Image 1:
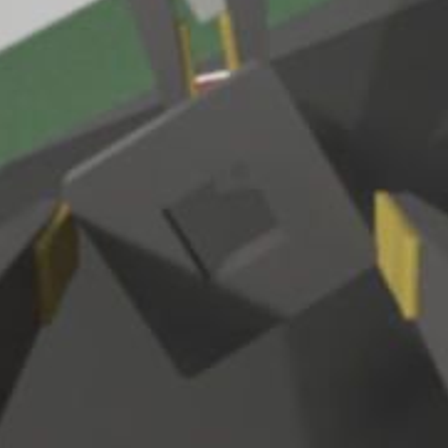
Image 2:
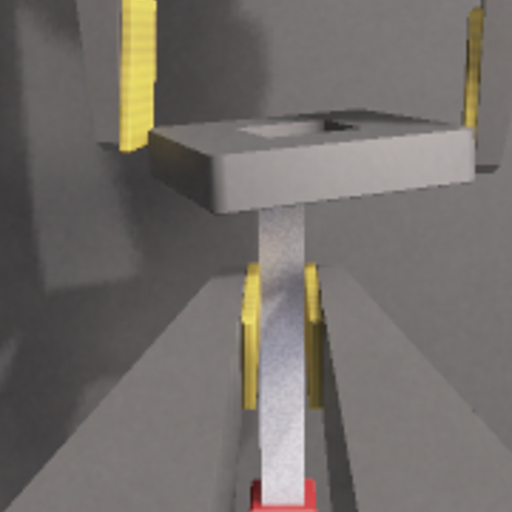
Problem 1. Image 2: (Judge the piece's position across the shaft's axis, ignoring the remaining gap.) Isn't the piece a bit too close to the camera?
No

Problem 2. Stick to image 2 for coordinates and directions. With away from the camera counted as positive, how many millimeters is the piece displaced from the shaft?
7 mm

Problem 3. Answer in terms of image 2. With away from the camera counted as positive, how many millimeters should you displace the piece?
-7 mm

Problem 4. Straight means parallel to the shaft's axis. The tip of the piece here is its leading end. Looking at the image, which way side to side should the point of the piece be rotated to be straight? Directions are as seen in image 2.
Left

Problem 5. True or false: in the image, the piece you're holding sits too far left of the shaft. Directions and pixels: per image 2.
False
